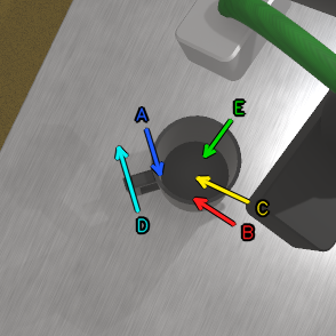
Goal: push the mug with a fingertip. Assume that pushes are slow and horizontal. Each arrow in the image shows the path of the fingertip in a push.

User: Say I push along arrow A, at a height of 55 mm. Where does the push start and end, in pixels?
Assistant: From [146, 129] to [160, 173]

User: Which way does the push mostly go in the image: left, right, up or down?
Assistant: down

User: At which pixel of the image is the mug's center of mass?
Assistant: [189, 171]

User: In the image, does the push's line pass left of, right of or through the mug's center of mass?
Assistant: Left of it

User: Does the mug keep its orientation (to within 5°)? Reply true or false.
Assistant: false
